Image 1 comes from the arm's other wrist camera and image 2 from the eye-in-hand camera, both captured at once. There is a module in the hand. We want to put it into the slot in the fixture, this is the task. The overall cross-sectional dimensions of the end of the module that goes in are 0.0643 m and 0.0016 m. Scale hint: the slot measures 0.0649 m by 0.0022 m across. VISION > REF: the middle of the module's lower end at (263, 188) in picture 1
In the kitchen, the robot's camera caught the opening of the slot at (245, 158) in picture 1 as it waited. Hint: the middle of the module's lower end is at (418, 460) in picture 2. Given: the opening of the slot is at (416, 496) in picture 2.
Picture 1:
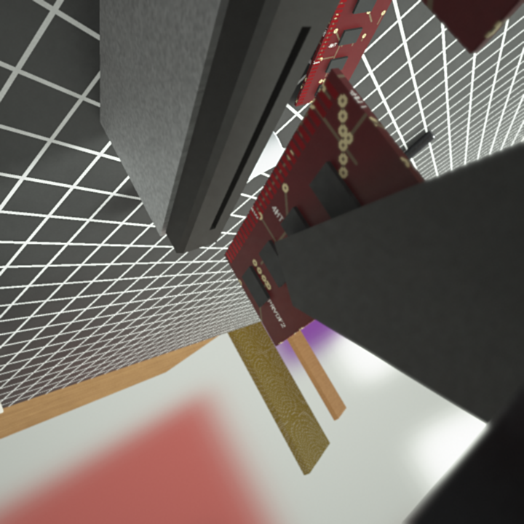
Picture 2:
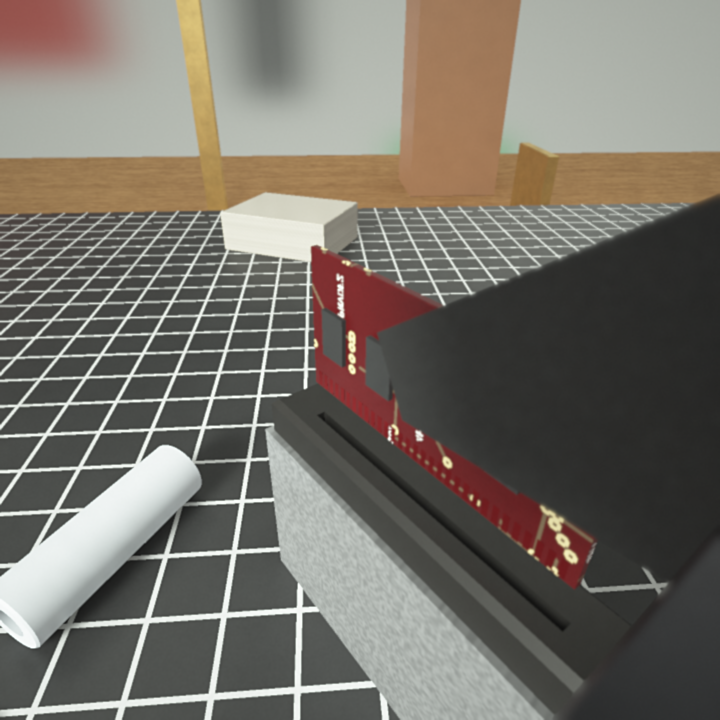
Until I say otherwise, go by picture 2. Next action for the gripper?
It's lined up and straight, so slide it straight in.
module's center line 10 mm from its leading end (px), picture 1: (285, 223)
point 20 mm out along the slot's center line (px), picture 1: (288, 226)
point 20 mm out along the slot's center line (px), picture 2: (423, 412)
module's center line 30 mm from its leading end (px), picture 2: (432, 311)
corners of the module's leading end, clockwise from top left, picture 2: (319, 384), (325, 382), (573, 578), (567, 584)
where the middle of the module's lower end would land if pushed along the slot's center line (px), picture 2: (415, 495)
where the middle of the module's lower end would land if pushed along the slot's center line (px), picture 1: (245, 159)
